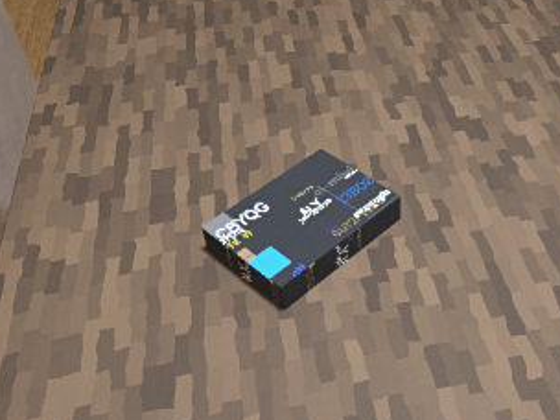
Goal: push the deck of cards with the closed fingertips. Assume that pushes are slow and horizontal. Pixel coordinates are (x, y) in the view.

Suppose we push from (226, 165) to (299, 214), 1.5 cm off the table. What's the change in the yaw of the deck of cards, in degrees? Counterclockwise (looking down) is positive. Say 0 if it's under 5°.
0
